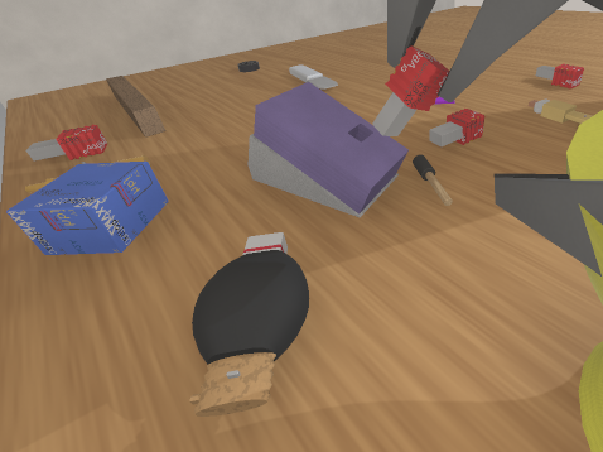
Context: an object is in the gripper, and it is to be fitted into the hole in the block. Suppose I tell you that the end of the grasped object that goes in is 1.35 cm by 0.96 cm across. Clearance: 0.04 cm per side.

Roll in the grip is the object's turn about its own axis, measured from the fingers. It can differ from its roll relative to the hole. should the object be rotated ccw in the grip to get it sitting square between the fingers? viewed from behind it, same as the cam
yes

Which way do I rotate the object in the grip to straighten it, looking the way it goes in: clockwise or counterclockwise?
counterclockwise

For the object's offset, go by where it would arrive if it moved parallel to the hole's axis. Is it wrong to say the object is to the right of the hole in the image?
No

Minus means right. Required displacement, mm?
12.2 mm

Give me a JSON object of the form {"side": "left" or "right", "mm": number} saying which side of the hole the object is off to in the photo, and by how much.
{"side": "right", "mm": 12.2}

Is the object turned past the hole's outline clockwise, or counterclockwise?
clockwise

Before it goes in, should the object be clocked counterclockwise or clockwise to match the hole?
counterclockwise

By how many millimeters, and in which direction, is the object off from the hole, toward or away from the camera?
16.5 mm toward the camera

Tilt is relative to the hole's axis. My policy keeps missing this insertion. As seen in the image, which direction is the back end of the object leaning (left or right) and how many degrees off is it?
Right, 11 degrees

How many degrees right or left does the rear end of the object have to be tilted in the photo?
11° left.

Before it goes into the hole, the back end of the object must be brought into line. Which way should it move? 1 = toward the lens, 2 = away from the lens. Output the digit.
1

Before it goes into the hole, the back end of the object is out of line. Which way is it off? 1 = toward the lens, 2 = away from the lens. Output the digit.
2

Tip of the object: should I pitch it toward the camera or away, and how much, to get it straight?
Away, 14°
